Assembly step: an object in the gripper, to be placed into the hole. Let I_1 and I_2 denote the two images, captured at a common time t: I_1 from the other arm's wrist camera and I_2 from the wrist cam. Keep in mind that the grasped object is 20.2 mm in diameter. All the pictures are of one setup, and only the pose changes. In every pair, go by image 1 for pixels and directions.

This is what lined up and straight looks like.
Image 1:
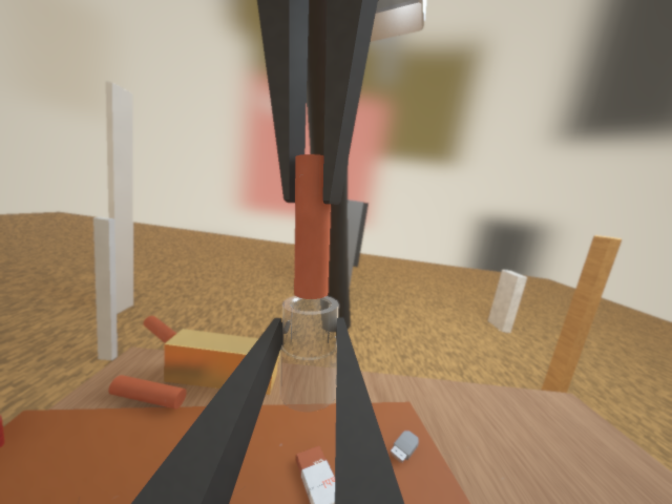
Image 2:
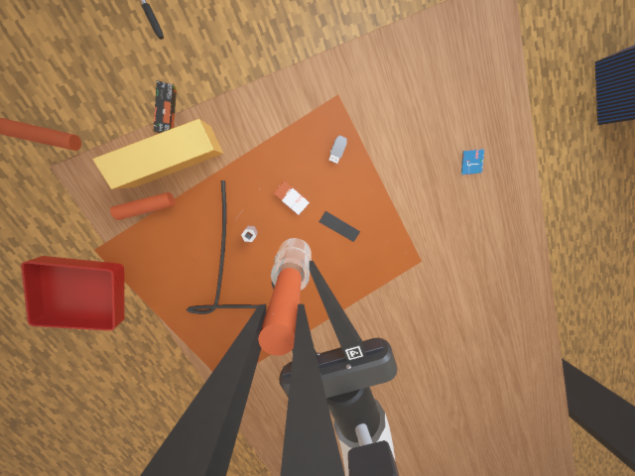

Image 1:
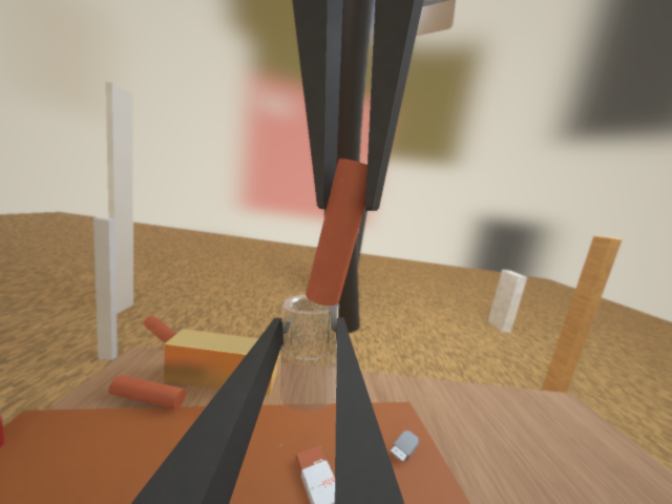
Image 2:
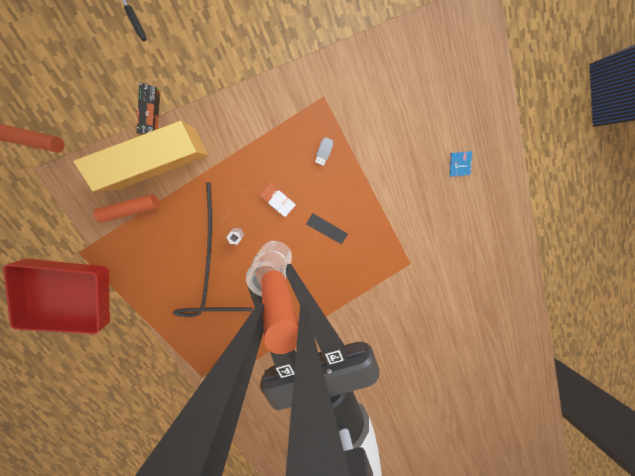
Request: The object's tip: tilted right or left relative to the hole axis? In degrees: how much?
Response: 12° left
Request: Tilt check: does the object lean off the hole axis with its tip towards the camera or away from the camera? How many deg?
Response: 4° away
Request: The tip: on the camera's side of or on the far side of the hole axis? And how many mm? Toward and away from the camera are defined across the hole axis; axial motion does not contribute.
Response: 3.0 mm to the camera's side
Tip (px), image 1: [322, 297]

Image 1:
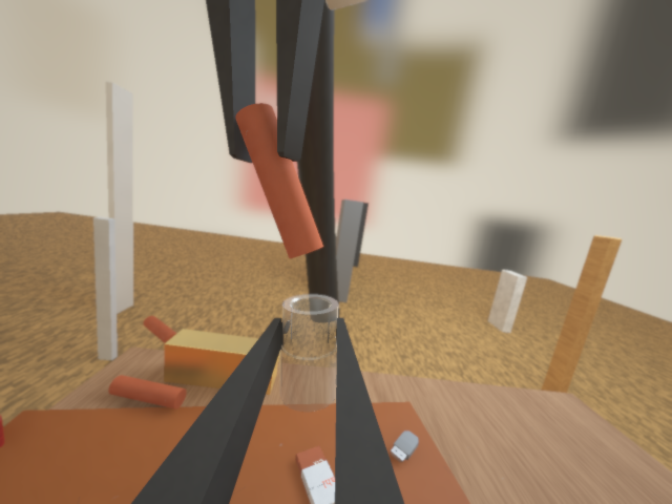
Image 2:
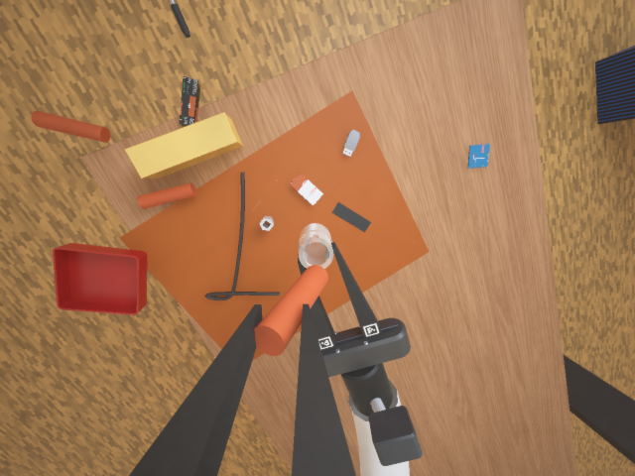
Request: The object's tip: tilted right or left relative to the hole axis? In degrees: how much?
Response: 21° right
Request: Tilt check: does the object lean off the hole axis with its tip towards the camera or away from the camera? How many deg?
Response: 5° towards
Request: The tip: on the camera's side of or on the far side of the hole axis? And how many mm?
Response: 6.5 mm to the camera's side
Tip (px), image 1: [306, 252]

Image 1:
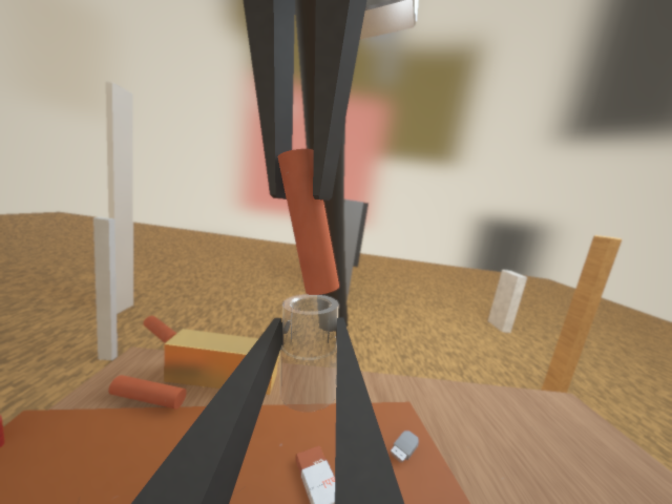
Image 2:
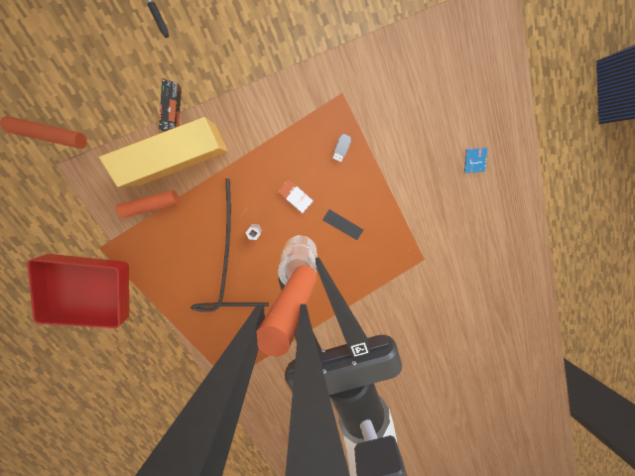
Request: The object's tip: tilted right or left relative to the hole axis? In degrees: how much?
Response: 12° right
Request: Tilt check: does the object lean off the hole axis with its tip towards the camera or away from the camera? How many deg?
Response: 2° towards
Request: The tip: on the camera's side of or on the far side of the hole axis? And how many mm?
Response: 2.2 mm to the camera's side
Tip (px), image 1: [322, 289]
